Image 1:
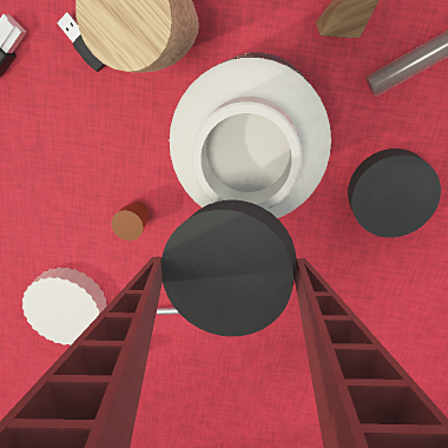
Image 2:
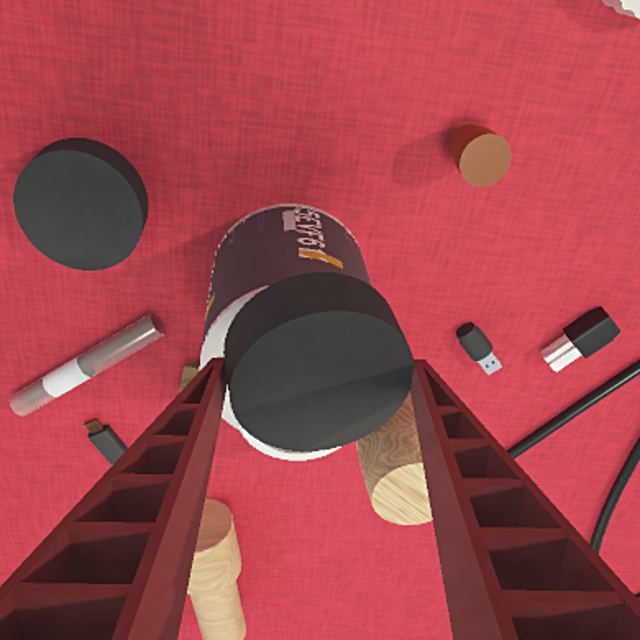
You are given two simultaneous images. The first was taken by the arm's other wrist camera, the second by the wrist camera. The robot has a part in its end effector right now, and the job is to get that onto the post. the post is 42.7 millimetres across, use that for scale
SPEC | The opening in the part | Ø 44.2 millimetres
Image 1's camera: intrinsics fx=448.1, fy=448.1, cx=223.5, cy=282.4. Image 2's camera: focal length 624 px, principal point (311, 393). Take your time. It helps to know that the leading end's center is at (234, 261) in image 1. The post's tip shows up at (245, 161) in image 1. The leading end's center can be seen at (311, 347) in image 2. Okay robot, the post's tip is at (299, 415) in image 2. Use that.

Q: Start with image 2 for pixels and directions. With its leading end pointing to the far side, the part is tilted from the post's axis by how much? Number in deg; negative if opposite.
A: -7

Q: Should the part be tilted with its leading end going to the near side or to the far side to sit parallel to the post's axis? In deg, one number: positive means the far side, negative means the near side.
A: 7

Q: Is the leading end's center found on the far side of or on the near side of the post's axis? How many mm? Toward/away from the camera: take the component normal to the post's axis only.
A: 35.5 mm to the near side
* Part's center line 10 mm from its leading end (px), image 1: (229, 269)
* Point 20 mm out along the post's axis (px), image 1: (242, 175)
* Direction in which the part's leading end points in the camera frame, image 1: [0.21, -0.37, 0.91]
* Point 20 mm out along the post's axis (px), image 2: (303, 456)
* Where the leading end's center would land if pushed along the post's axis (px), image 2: (308, 321)
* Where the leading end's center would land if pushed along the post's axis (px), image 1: (236, 246)
